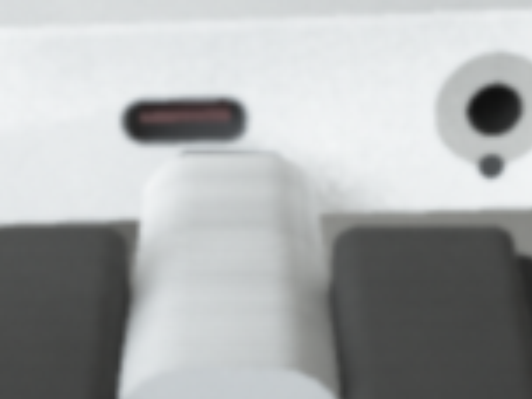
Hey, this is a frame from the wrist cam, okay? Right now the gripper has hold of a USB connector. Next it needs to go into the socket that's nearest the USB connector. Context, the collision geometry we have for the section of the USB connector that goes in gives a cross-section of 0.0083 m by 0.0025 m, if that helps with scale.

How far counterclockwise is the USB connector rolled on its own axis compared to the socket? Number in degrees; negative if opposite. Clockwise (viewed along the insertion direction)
-2
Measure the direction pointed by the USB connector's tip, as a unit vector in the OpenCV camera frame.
[0.00, -0.50, 0.87]
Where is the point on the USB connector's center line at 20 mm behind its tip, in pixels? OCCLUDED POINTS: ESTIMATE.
(230, 295)
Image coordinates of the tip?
(231, 164)
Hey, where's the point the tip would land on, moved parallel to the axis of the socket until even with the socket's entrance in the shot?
(231, 150)
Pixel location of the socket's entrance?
(185, 120)
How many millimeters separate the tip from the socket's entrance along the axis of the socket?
2.7 mm
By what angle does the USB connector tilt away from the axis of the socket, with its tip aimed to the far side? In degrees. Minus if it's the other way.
1
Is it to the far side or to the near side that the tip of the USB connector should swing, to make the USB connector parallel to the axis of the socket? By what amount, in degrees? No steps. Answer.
1 deg to the near side
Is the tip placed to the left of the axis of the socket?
No
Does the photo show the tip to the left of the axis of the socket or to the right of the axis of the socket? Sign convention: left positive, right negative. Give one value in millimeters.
-3.5
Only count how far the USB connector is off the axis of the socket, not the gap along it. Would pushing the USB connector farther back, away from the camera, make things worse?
Yes
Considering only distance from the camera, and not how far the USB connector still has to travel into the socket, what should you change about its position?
Move it closer to the camera
